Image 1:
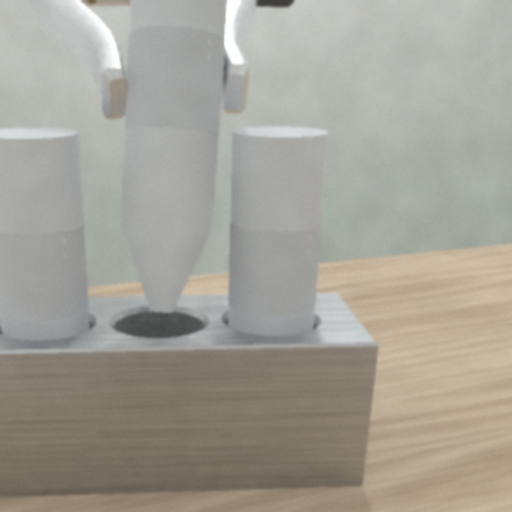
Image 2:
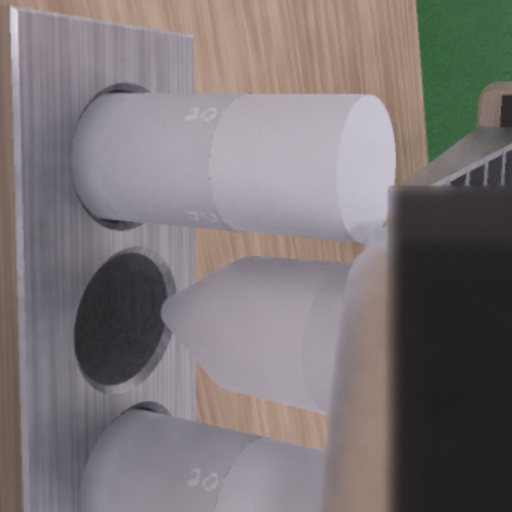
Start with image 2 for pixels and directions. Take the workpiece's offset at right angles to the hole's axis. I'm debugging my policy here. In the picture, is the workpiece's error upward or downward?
Upward
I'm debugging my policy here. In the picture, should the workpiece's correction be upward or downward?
Downward
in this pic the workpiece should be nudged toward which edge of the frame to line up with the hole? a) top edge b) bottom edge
b
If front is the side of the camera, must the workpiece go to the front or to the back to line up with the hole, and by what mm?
To the front, 7.2 mm.
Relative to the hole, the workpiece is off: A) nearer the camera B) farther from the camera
B
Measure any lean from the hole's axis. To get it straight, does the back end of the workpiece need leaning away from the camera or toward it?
Away from the camera
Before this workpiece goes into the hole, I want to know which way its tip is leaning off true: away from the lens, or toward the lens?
Away from the lens
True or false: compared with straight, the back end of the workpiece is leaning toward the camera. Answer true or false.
true
